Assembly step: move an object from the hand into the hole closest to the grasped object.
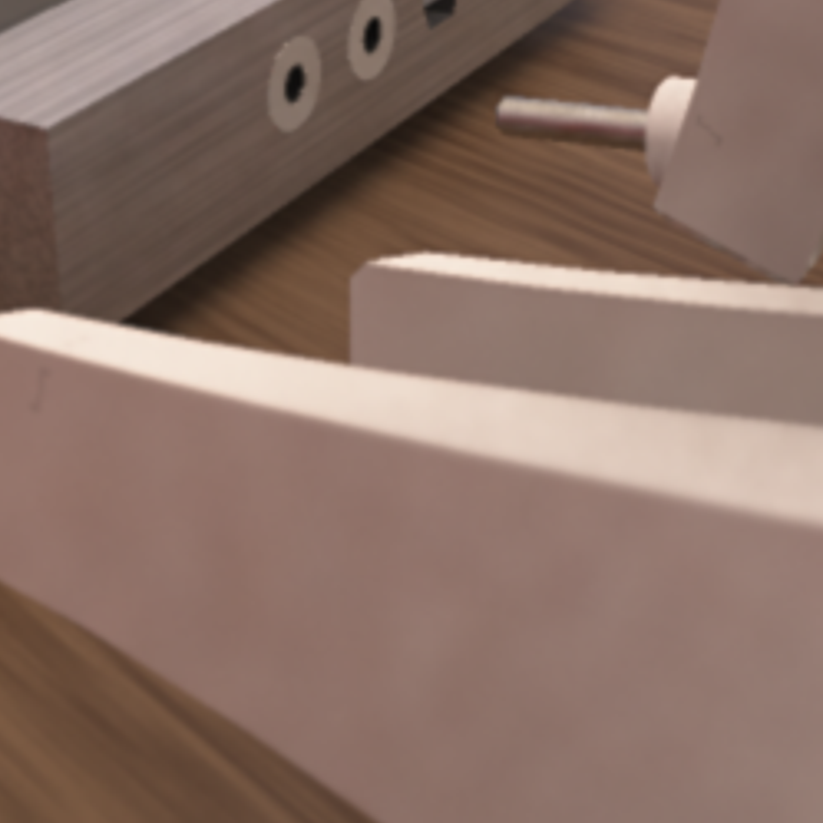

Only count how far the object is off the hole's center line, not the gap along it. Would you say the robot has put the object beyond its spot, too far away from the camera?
Yes
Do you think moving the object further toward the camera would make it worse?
No
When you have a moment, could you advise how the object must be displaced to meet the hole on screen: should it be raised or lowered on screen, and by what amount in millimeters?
Lowered, 1.1 mm
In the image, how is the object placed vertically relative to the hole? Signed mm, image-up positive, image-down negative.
+1.1 mm
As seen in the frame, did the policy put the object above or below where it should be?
Above
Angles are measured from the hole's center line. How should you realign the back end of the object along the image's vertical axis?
Tilt it down
